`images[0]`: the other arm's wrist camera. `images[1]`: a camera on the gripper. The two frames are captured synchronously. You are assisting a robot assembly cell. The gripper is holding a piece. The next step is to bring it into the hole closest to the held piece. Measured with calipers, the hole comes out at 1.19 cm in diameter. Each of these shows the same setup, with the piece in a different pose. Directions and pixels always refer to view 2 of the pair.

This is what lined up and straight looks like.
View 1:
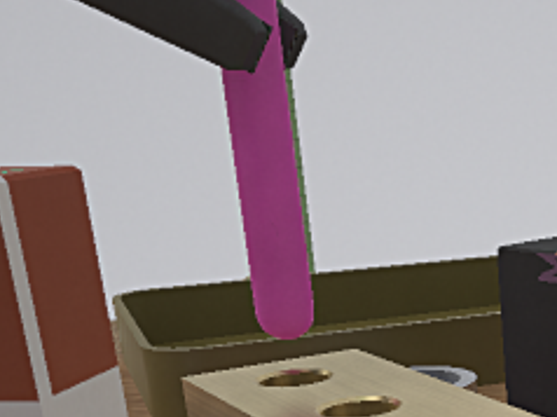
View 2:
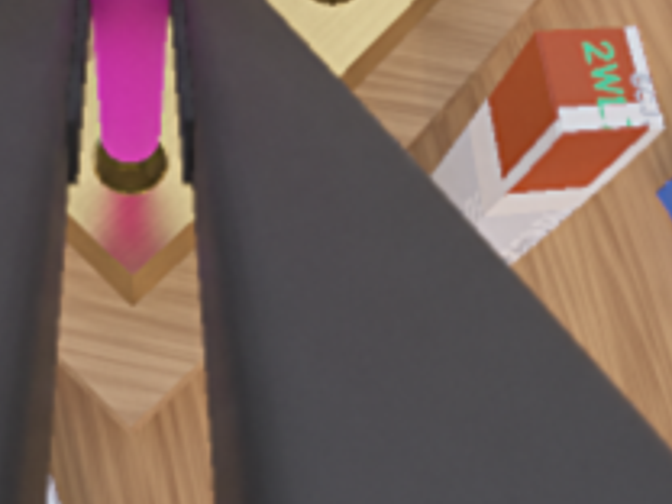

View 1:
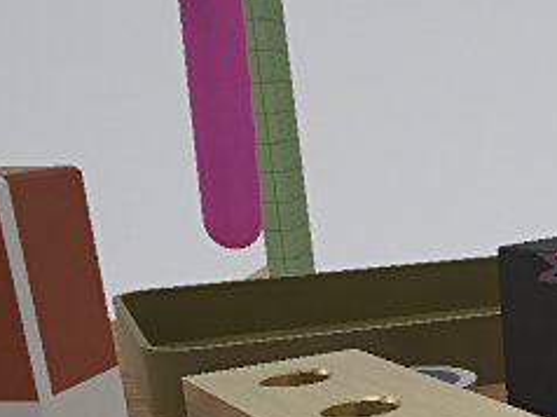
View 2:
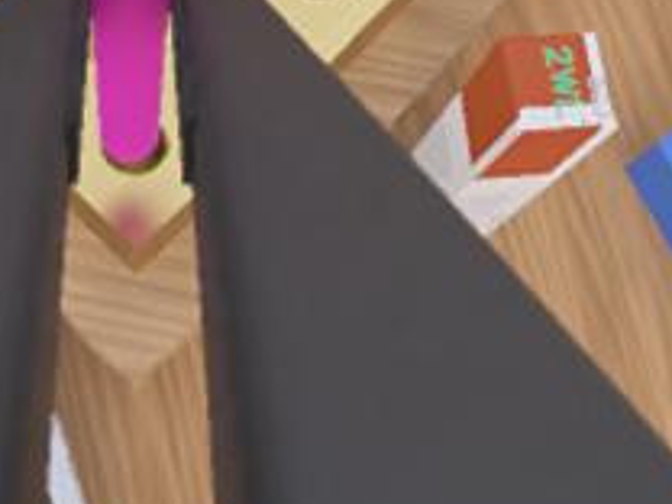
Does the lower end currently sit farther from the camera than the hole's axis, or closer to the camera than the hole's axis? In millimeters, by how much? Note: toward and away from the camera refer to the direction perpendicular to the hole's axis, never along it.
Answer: 7.5 mm closer
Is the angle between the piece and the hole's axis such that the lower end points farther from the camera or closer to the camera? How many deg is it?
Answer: 3° closer
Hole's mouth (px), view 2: (134, 141)
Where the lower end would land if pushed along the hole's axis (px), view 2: (129, 181)

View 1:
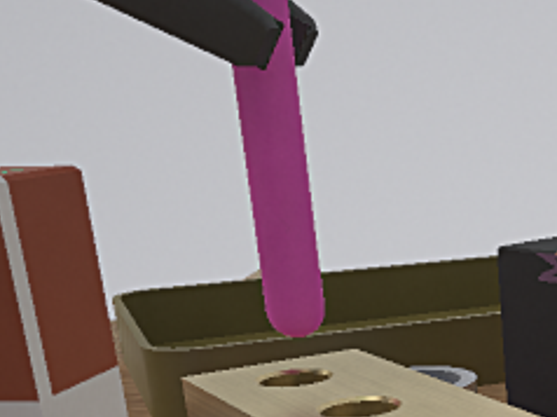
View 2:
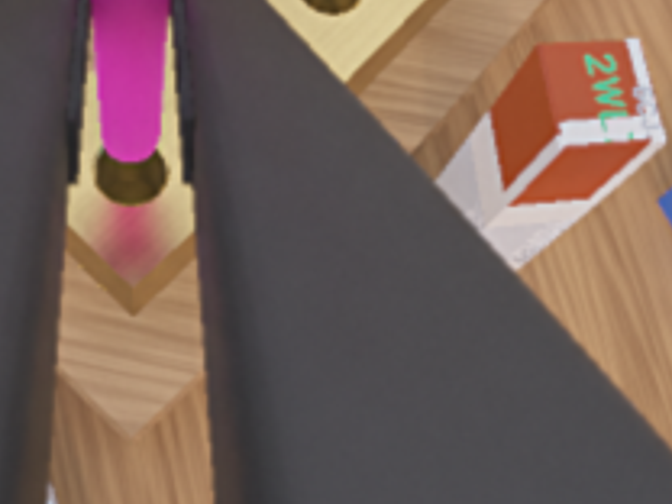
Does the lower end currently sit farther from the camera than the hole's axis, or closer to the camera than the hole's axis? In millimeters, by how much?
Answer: 1.8 mm farther
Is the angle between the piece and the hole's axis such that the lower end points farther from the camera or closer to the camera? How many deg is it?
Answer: 0°
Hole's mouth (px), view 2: (130, 169)
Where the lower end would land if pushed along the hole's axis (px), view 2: (130, 159)

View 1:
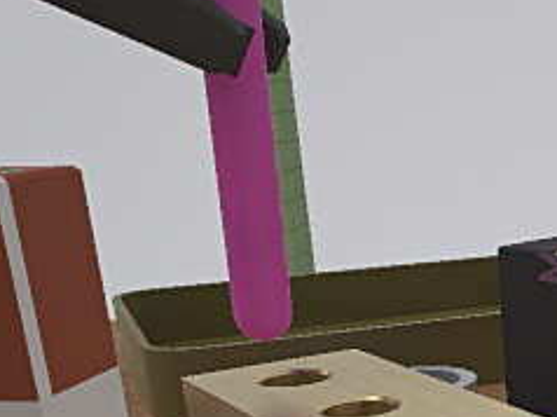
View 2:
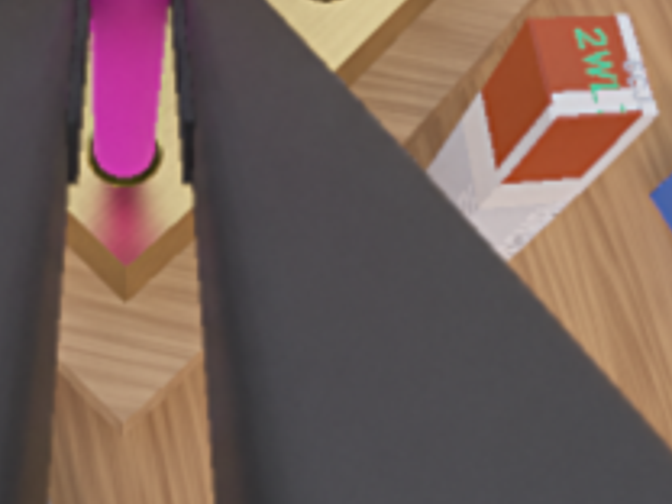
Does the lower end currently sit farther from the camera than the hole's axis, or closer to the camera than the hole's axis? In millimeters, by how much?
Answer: 4.1 mm closer
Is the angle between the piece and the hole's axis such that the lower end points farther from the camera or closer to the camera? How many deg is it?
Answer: 2° closer
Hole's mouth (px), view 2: (124, 151)
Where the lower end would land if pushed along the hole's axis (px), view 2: (123, 174)
